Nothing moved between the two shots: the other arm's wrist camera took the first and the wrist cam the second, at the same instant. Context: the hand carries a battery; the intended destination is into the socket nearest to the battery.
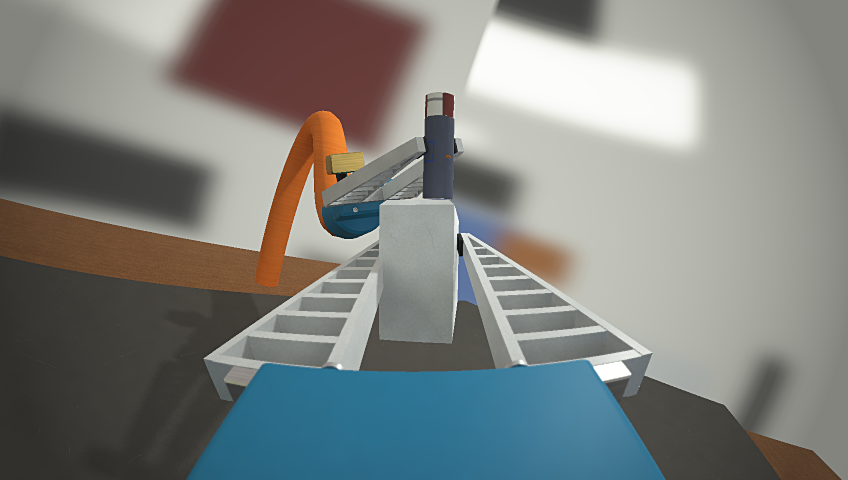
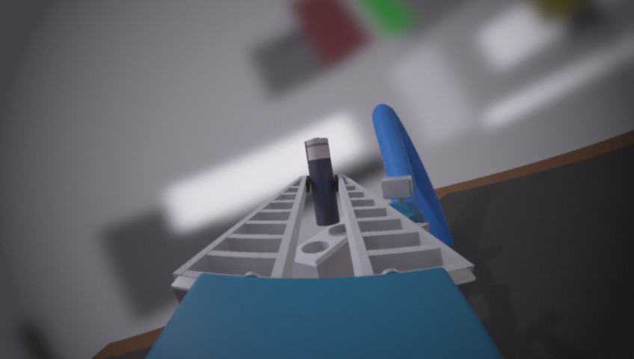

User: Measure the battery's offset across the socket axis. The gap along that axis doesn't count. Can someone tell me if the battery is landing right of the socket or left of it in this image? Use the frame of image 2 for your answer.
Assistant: It's landing left of it.

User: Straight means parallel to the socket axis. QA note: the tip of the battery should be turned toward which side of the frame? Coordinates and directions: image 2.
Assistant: Right

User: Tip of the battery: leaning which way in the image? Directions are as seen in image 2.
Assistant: Left

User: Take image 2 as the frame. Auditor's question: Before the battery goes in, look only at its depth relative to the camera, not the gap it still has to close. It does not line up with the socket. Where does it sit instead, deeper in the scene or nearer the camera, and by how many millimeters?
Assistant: Nearer the camera, 4.8 mm

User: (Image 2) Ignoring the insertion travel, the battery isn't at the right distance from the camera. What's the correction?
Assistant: Move it farther from the camera.

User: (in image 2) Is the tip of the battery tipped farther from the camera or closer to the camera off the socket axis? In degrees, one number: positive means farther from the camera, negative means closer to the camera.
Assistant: -6

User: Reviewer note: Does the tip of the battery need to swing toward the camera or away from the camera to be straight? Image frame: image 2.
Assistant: The tip needs to swing 6° away from the camera.
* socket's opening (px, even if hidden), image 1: (428, 210)
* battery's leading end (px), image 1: (437, 199)
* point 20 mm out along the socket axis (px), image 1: (428, 176)
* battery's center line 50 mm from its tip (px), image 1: (439, 118)
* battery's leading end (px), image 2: (328, 223)
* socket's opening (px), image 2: (341, 228)
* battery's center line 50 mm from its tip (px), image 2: (318, 159)
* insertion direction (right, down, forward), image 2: [0.19, 0.97, 0.15]
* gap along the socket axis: 7.8 mm
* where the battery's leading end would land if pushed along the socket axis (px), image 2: (330, 232)
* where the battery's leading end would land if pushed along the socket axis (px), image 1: (437, 212)
